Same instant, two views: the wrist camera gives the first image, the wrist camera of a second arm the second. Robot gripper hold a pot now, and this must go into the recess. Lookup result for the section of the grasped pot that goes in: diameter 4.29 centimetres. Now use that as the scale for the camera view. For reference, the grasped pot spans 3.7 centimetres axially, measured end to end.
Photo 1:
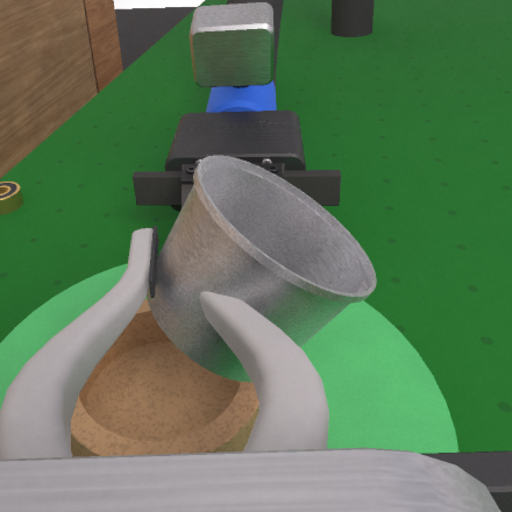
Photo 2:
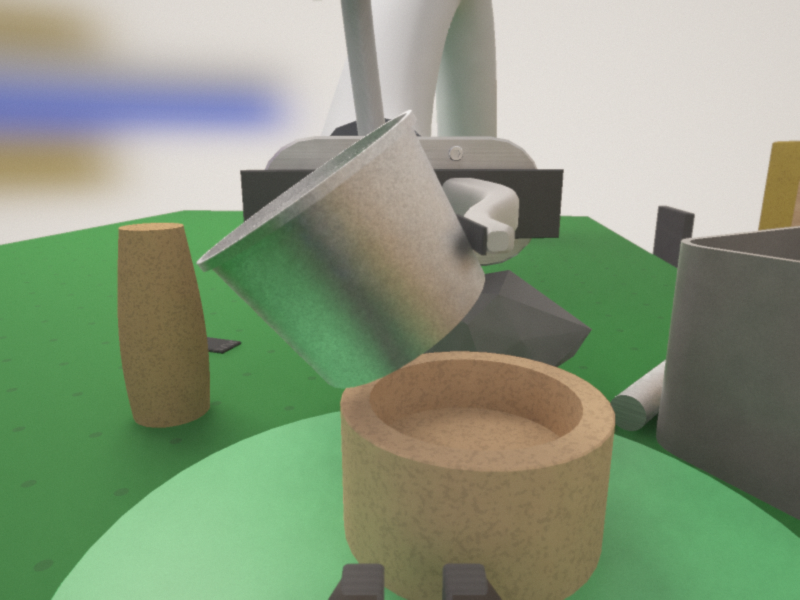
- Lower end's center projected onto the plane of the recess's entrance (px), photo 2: (401, 399)
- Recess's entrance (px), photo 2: (473, 396)
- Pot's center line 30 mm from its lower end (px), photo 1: (272, 237)
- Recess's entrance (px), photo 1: (159, 366)
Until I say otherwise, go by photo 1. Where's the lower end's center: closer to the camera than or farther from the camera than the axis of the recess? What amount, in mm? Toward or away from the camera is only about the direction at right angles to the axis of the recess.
Closer, 1.8 mm
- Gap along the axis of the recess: 19.2 mm
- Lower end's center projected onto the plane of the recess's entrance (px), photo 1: (216, 365)
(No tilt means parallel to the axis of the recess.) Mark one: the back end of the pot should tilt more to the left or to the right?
left
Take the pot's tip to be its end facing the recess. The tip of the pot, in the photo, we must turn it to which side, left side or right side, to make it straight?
right
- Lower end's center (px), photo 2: (402, 321)
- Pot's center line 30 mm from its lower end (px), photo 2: (323, 212)
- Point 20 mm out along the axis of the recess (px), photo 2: (476, 316)
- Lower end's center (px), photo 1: (212, 315)
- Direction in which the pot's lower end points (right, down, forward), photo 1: [-0.48, 0.79, 0.39]
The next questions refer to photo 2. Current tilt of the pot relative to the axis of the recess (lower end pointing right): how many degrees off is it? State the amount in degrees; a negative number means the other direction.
33
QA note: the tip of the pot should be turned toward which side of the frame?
Left
